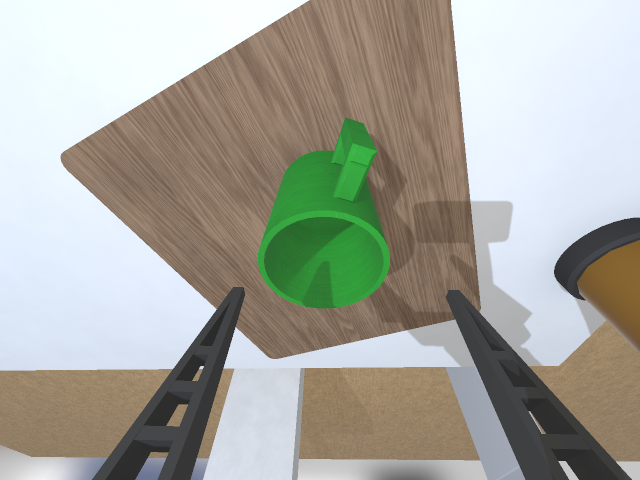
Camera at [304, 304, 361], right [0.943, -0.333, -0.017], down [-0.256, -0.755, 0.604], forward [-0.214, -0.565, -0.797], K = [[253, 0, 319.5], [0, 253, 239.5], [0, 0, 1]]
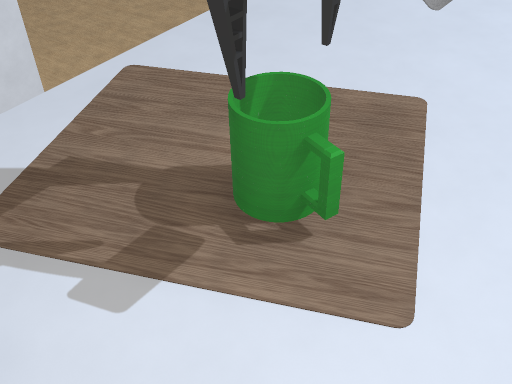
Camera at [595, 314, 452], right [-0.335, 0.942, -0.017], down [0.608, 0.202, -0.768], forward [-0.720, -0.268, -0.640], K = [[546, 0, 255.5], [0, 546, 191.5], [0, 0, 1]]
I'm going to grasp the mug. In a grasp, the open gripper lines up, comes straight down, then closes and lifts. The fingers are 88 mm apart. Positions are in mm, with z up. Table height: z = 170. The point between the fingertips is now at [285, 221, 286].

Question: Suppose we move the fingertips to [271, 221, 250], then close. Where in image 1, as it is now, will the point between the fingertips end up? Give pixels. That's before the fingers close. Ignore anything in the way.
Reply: [318, 247]

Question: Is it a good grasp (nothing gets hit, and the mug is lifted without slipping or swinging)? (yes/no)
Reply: yes
